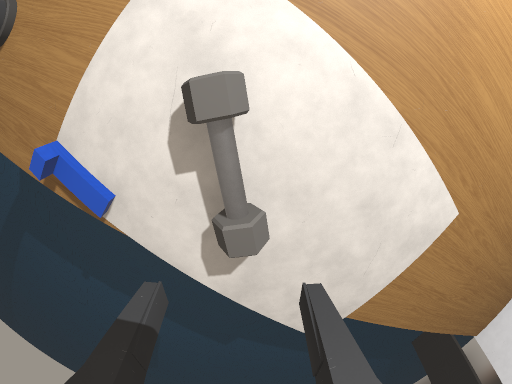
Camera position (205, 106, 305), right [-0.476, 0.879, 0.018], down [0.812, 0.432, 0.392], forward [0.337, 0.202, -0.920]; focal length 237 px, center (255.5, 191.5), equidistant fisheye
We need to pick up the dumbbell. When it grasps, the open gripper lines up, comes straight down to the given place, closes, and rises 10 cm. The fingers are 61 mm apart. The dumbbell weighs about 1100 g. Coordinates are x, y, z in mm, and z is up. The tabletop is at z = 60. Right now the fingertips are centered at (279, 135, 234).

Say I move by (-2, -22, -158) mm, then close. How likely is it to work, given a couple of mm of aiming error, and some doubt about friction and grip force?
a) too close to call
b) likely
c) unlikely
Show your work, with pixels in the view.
Open fingertips: (195, 165) and (254, 163)
Their height above the table: 16 mm
Way in: clear.
The fingers overlap it by 21 mm from their tips.
Width at the pads: 26 mm
Once gripped, the pads press on it about 5° from head-on.
Weight: about 1100 g
Center of mass: (228, 169), 2 mm horizontally from the middle of where it's gripped
The pads can hold that.
Answer: b

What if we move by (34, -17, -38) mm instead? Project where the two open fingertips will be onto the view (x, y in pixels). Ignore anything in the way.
(144, 269) and (235, 273)

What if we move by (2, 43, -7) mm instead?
(247, 314) and (358, 304)

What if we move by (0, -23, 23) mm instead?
(98, 308) and (256, 324)

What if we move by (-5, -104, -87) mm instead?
(89, 145) and (155, 138)

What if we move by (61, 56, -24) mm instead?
(226, 341) and (309, 338)

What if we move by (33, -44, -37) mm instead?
(110, 251) and (196, 256)

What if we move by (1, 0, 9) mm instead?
(159, 306) and (302, 309)

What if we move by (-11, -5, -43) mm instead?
(183, 222) and (290, 221)
